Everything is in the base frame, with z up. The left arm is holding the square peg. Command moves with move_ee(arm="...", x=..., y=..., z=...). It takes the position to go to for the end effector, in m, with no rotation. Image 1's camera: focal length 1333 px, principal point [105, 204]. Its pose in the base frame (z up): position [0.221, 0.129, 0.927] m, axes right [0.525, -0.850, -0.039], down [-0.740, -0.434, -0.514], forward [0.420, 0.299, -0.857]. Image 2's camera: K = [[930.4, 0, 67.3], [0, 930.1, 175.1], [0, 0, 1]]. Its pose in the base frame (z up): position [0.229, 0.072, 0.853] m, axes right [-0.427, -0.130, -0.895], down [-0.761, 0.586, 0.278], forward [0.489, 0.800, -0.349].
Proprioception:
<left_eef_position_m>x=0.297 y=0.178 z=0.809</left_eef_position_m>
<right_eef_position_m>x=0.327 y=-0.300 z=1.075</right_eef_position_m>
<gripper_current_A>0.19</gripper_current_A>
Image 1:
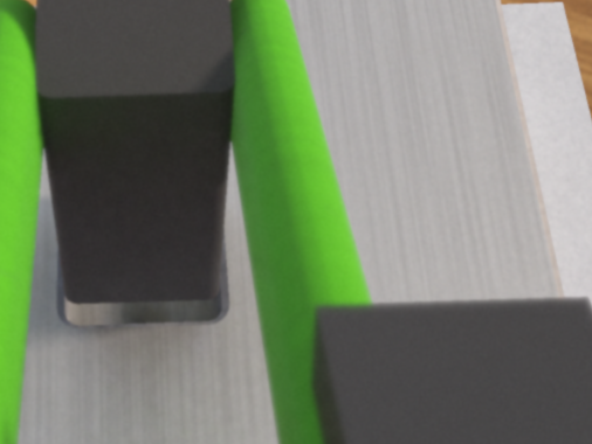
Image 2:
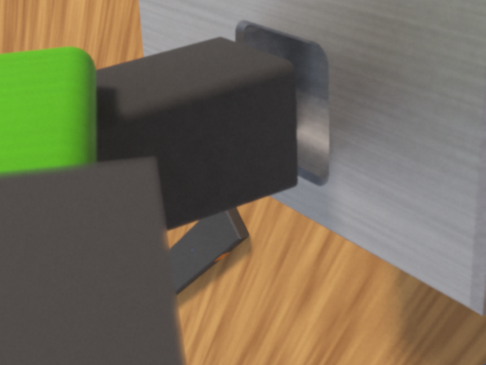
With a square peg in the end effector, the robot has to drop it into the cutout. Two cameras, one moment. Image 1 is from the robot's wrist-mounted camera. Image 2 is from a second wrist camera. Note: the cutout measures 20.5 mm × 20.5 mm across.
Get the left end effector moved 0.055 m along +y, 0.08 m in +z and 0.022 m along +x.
move_ee(arm="left", x=0.319, y=0.233, z=0.889)

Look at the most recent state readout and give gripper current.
0.19 A
